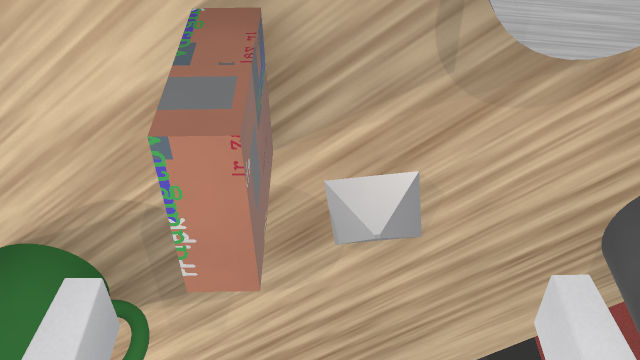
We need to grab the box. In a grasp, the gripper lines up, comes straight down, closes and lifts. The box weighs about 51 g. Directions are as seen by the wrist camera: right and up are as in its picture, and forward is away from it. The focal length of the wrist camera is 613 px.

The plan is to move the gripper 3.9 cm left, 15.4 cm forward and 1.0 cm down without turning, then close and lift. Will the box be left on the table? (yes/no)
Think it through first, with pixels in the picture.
Open fingertips: (140, 256) and (330, 254)
Their height above the table: 5.8 cm
Way in: clear.
Between the pads: nothing. They close 0.6 cm to the side of it.
Answer: yes
